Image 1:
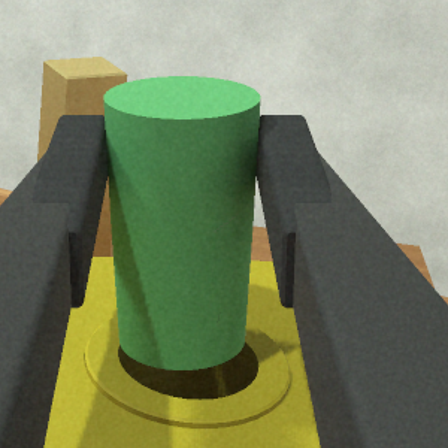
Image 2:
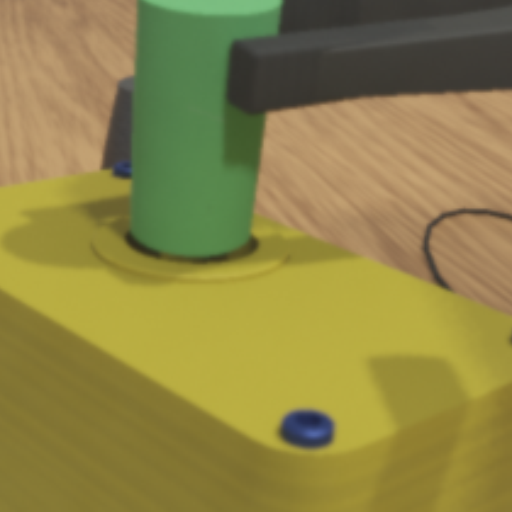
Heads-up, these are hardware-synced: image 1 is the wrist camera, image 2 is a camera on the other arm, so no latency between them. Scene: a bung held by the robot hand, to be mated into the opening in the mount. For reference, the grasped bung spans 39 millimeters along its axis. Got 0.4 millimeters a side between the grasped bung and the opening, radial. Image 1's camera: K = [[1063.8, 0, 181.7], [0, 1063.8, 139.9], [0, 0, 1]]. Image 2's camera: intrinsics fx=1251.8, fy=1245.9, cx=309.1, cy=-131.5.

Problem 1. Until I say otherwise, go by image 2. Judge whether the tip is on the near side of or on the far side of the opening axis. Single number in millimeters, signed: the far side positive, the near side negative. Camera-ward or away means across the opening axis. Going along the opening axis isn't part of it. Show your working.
Image 2: tip at (190, 227), opening at (192, 240)
Image 1: tip at (182, 337), opening at (188, 357)
Let g be the gap along the axis, d the offset away from image 2's camera, and s the offset to the right in image 2
s ≈ -0.4 mm
In image 2 it looks 1.9 mm out along the axis: 0.95 g + 0.32 d = 1.9
In image 1 it looks -1.4 mm across the axis (right is positive): 0.89 d - 0.46 s = -1.4
Solving: g = 2.6 mm, d = -1.8 mm
Answer: -1.8
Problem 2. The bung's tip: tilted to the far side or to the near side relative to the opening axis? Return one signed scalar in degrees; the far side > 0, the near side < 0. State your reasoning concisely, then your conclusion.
If it were straight, the bung would be seen about 72° from end-on
It's seen about 65° from end-on
Its back end leans 72 - 65 = 7° to the near side, so its tip points to the far side
Answer: 7
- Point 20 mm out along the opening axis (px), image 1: (203, 243)
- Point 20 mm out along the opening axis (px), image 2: (200, 119)
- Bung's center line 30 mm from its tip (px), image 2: (205, 50)
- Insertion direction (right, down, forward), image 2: [-0.07, 1.00, 0.03]
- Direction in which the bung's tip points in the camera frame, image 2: [-0.09, 0.98, 0.15]
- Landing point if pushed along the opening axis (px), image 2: (189, 243)
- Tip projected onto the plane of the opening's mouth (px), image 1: (180, 352)
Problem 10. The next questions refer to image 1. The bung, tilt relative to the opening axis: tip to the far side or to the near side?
Near side
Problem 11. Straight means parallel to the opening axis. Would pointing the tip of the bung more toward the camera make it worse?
Yes
